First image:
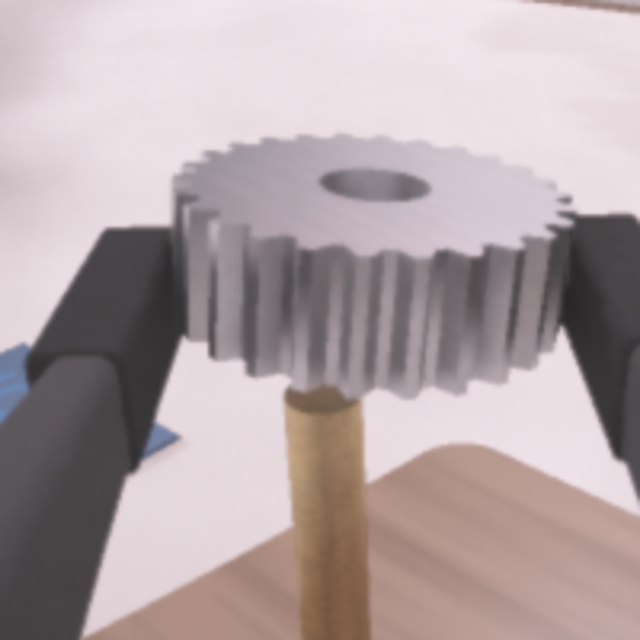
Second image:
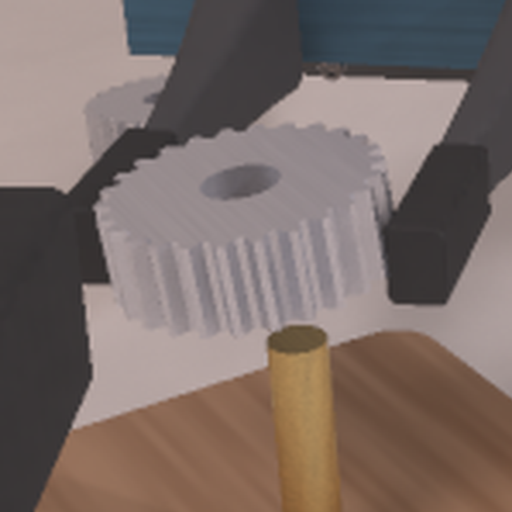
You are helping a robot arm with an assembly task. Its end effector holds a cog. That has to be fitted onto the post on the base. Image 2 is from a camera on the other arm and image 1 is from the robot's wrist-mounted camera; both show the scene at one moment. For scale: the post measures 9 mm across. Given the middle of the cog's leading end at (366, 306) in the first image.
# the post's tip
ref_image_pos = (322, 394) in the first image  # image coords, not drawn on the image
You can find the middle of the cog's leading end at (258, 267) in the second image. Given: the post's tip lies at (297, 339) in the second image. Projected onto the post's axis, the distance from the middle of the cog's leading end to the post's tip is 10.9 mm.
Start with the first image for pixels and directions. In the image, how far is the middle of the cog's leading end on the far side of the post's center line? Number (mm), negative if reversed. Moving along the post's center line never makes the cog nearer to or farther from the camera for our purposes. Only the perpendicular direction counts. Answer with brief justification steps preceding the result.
The first image: leading end at (366, 306), post at (322, 394)
The second image: leading end at (258, 267), post at (297, 339)
Let g be the gap along the axis, d the offset away from the first image's camera, and s the offset to the right in the first image
s ≈ 5.1 mm
In the first image it looks 9.1 mm out along the axis: 0.87 g + 0.49 d - 0.01 s = 9.1
In the second image it looks 10.7 mm out along the axis: 0.88 g - 0.45 d + 0.14 s = 10.7
Solving: g = 11.0 mm, d = -0.8 mm
Answer: -0.8
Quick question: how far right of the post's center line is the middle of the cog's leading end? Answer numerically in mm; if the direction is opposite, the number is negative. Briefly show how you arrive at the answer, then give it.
Leading end at (366, 306), post at (322, 394)
Gap along the axis ≈ 10.9 mm
Pushed straight on, it lands at (368, 395)
Its miss has a component of 45.8 px right
Scale that way ≈ 8.96 px/mm
Offset = 45.8 / 8.96 = 5.1 mm
Answer: 5.1
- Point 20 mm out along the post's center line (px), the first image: (314, 226)
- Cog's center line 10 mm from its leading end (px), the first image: (372, 218)
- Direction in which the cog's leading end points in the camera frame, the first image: [-0.07, 0.93, 0.36]
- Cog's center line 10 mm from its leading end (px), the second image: (245, 205)
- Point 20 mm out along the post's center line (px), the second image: (286, 214)
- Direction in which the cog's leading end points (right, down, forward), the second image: [0.13, 0.89, 0.44]
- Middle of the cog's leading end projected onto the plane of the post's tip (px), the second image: (264, 334)
